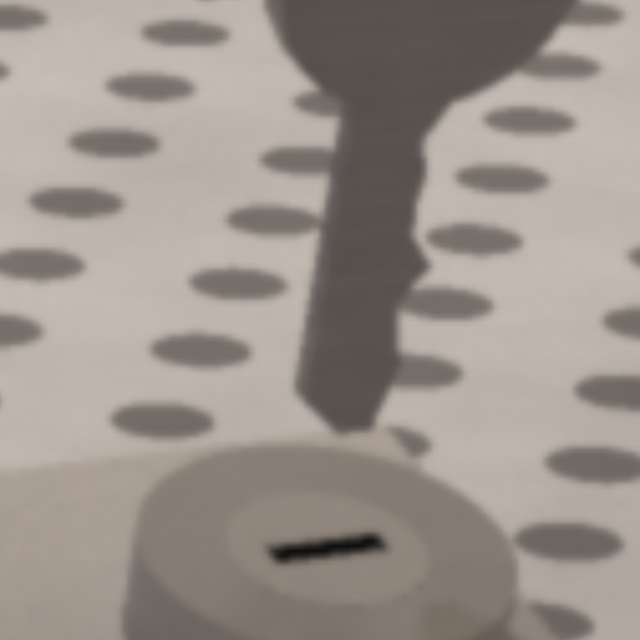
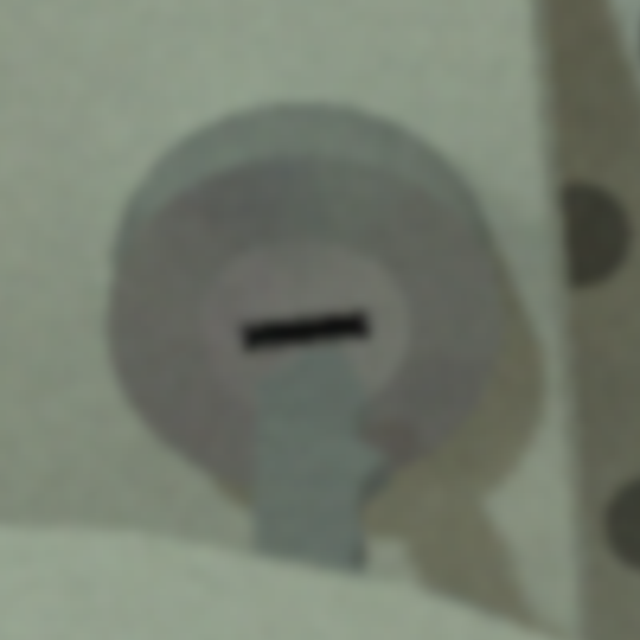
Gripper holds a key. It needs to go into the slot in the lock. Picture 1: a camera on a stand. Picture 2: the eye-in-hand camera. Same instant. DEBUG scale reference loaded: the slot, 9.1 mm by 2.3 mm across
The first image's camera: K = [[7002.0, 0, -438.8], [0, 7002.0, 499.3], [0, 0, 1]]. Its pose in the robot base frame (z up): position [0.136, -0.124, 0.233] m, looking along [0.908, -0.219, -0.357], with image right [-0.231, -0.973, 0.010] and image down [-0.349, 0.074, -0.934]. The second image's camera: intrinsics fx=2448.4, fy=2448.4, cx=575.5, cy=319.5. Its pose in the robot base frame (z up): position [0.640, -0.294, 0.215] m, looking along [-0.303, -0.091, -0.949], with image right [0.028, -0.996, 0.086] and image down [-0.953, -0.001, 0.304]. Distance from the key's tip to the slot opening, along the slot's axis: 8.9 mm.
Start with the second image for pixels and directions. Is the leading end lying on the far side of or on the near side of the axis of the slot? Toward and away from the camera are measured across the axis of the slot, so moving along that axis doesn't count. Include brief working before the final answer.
The second image: leading end at (323, 363), slot at (305, 330)
The first image: leading end at (348, 424), slot at (327, 548)
Let g be the gap along the axis, d the offset away from the second image's camera, and s the offset to the right in the second image
s ≈ 1.2 mm
In the second image it looks 2.2 mm out along the axis: 0.51 g + 0.86 d - 0.01 s = 2.2
In the first image it looks 9.1 mm out along the axis: 0.84 g - 0.49 d + 0.22 s = 9.1
Solving: g = 8.9 mm, d = -2.7 mm
Answer: near side
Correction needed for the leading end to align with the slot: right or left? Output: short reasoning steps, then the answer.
Leading end at (323, 363), slot at (305, 330)
Gap along the axis ≈ 8.9 mm
Pushed straight in, it lands at (321, 297)
Its miss has a component of 16.9 px right
Scale that way ≈ 14.14 px/mm
Offset = 16.9 / 14.14 = 1.2 mm
Answer: left
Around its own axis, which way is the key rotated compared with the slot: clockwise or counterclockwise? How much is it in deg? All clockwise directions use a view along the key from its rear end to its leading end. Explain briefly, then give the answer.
Across its leading end, its midline runs from (304, 365) to (343, 361)
Matched to the slot, that would run from (304, 365) to (343, 361)
So it's rolled about 0°
Answer: 0°
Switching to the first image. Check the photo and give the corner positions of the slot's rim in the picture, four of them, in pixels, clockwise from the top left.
(264, 547), (377, 533), (390, 550), (277, 564)
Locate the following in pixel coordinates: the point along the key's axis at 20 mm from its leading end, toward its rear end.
(389, 188)
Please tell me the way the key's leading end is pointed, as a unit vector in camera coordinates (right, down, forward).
[-0.09, 0.83, 0.54]
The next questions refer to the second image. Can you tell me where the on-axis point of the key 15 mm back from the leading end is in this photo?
(327, 489)
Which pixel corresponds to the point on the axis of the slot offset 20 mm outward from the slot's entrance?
(308, 489)
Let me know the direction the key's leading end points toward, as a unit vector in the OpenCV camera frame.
[-0.10, -0.51, 0.85]
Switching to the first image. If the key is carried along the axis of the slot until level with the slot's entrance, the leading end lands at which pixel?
(330, 527)
